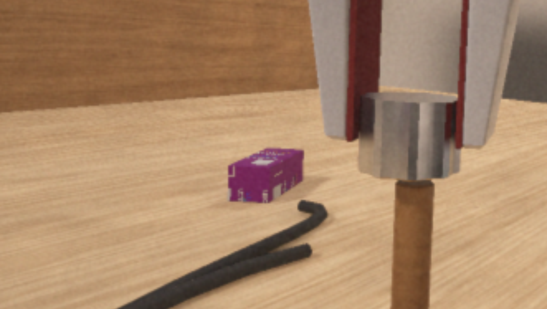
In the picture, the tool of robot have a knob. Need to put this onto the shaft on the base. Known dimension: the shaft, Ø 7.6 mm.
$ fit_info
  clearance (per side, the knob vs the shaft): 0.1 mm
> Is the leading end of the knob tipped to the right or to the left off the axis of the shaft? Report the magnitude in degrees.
0°
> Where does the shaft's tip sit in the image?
(415, 181)
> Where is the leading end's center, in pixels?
(409, 170)
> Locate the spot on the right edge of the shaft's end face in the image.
(432, 181)
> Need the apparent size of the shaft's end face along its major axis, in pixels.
34 px
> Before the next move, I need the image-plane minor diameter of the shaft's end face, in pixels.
8 px
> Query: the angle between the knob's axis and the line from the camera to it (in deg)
78°
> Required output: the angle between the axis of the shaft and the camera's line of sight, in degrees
77°
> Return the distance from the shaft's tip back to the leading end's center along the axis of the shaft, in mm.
1.9 mm
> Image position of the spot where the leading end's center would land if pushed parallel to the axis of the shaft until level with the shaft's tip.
(409, 179)
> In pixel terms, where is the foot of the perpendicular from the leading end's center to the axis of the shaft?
(415, 171)
